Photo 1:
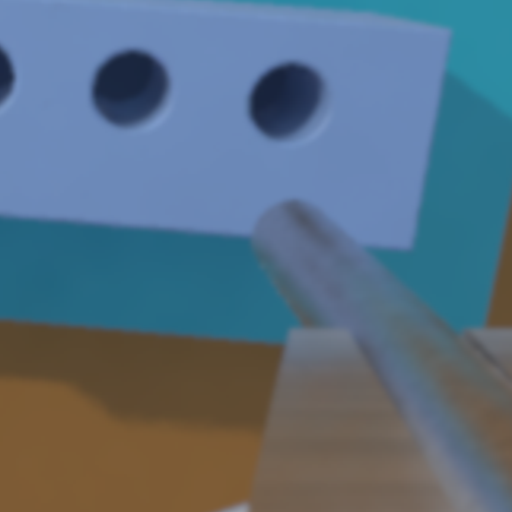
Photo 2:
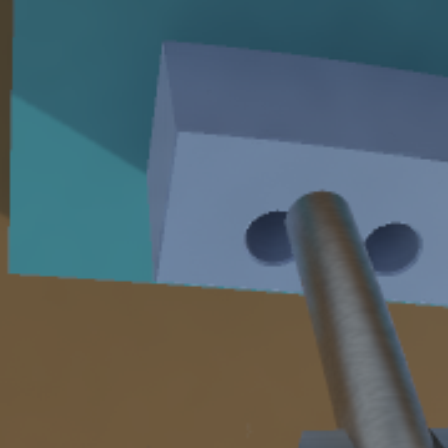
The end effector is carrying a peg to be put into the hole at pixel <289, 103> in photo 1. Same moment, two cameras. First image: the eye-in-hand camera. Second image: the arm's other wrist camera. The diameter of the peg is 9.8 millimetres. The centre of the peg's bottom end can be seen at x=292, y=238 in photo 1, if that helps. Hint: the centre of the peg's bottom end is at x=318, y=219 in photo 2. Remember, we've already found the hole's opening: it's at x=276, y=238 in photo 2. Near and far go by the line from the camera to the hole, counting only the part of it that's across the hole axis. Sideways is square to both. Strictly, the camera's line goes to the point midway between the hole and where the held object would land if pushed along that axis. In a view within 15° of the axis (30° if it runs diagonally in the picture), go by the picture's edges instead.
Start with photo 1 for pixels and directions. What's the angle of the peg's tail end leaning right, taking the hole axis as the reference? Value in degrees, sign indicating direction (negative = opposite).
0
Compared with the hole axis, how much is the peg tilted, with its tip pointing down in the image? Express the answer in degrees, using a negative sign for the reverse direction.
+1
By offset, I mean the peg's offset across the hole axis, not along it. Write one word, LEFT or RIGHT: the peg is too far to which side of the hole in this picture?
LEFT
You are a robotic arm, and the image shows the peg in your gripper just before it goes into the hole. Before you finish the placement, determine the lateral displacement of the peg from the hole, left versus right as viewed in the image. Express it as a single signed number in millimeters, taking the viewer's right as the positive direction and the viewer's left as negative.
-2.1 mm
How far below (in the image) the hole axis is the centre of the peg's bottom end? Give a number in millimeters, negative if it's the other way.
+14.3
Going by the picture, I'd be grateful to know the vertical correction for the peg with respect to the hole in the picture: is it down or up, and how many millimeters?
Up, 14.3 mm
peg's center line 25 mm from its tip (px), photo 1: x=348, y=302
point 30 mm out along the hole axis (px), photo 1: x=352, y=144
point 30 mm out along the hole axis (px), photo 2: x=306, y=362
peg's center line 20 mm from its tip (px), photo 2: x=347, y=310
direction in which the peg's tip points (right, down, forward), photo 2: [0.03, -0.68, 0.73]
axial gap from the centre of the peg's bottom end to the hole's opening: 15.5 mm
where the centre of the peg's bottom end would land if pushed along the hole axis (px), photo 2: x=299, y=165
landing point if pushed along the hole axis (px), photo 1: x=267, y=208
